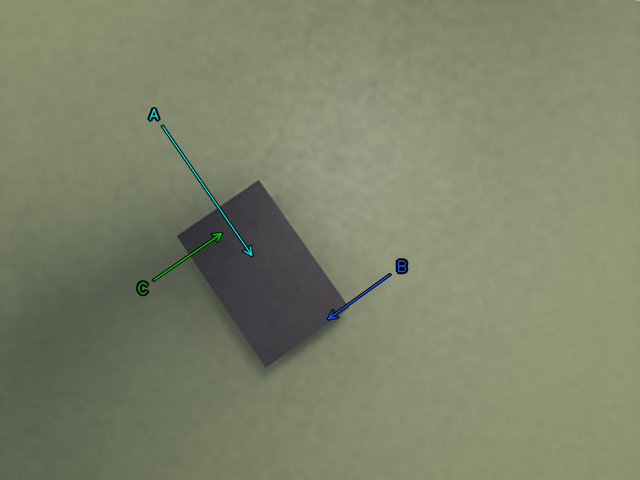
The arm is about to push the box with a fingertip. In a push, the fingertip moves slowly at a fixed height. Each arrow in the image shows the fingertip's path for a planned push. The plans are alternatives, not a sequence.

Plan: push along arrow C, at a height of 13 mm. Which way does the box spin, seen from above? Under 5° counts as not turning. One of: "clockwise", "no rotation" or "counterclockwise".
clockwise

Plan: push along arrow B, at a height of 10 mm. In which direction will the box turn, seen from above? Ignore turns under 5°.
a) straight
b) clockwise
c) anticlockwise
b
